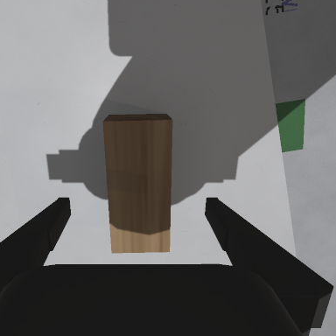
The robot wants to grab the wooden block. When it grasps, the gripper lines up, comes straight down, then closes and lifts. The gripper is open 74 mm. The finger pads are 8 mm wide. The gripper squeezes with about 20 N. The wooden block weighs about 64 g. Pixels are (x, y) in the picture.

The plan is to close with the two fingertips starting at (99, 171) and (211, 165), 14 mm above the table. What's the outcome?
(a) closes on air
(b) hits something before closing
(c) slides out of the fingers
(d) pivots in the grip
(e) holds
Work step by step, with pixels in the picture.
Way in: clear.
The fingers overlap it by 19 mm from their tips.
Width at the pads: 39 mm
Once gripped, the pads press on it about 5° from head-on.
Weight: about 64 g
Center of mass: (139, 183), 9 mm horizontally from the middle of where it's gripped
The pads can hold that.
Answer: e
